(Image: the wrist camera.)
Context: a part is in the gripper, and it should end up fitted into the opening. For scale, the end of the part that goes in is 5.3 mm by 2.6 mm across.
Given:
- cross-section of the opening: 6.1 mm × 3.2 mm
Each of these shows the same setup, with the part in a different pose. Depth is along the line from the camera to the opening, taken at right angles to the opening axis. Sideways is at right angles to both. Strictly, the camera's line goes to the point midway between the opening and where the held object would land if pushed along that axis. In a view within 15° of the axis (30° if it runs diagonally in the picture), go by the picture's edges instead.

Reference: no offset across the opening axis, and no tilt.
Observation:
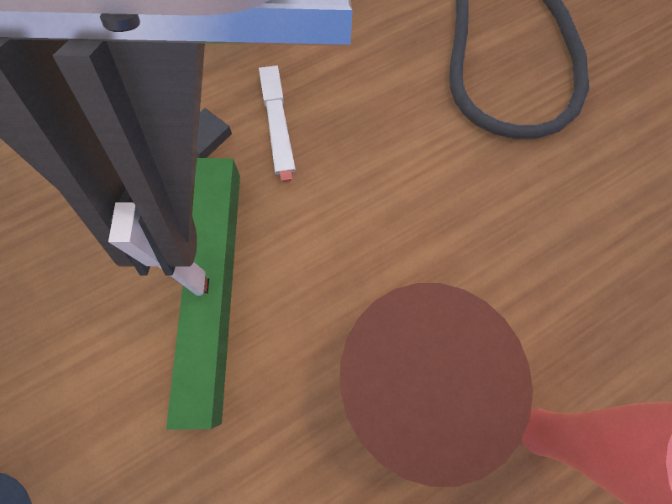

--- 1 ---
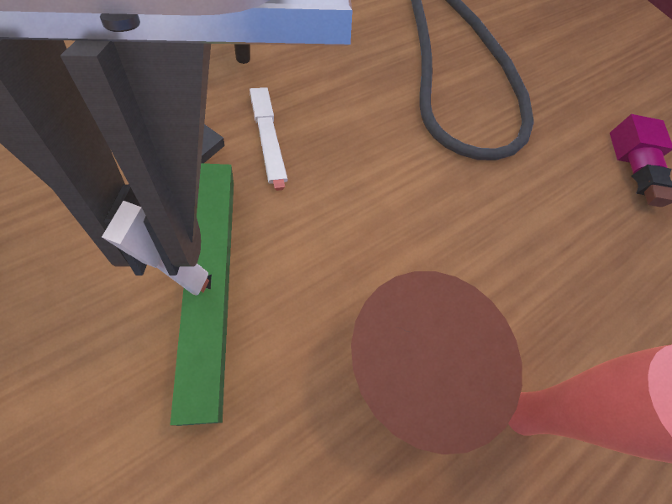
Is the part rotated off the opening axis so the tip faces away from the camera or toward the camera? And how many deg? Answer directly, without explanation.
Away, 3 deg

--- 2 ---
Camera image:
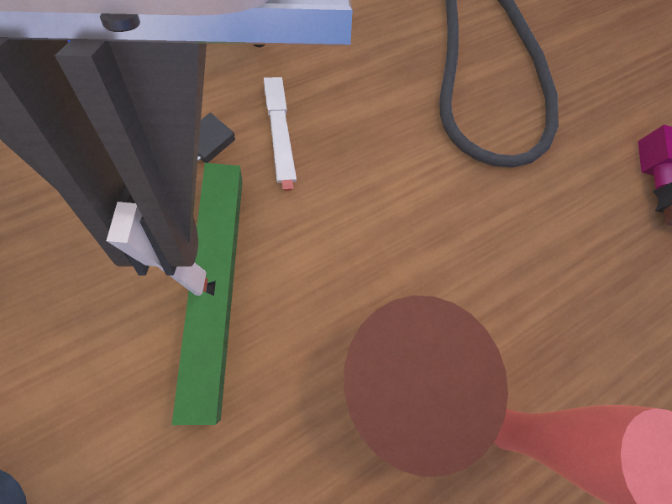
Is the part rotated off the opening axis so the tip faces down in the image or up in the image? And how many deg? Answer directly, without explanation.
0 deg

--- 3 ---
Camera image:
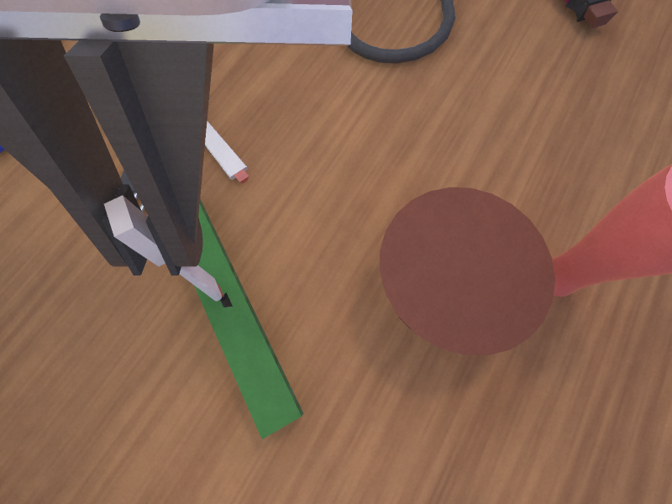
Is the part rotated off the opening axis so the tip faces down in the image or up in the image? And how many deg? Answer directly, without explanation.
Down, 3 deg

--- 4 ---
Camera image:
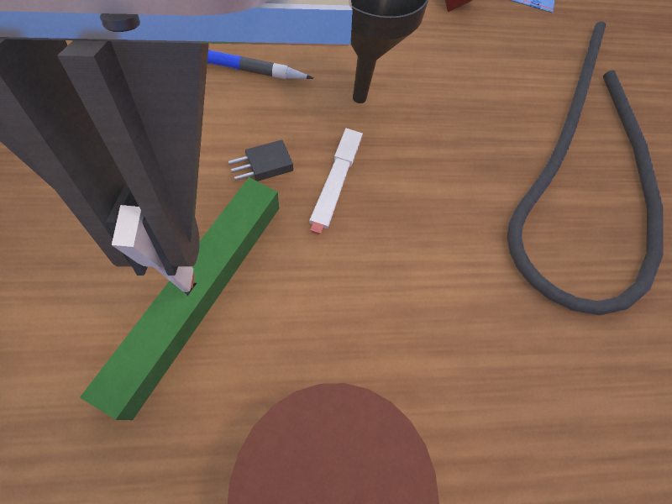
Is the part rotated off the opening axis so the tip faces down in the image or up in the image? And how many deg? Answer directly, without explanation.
Up, 8 deg
